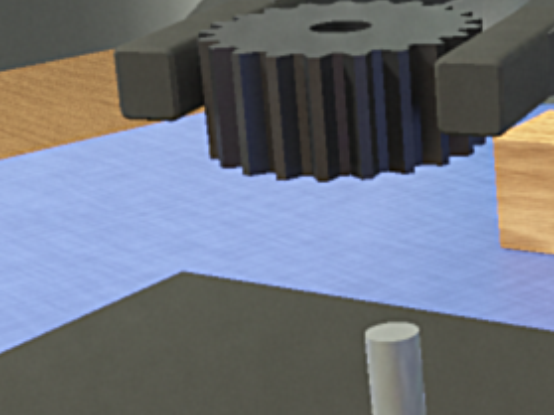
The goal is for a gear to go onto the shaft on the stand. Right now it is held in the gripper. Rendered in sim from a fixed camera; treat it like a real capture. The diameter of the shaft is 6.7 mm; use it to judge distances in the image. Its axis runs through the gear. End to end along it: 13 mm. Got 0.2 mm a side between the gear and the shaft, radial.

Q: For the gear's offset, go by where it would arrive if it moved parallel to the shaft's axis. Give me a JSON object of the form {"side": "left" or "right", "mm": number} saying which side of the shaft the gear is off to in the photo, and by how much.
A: {"side": "left", "mm": 3}
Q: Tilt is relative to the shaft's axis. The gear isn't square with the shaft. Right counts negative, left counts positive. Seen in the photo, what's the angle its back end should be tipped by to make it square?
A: 1.5°
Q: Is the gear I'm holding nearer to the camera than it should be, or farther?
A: It's nearer than it should be.
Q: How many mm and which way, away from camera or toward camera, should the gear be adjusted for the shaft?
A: 7 mm away from the camera.
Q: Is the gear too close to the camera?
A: Yes.
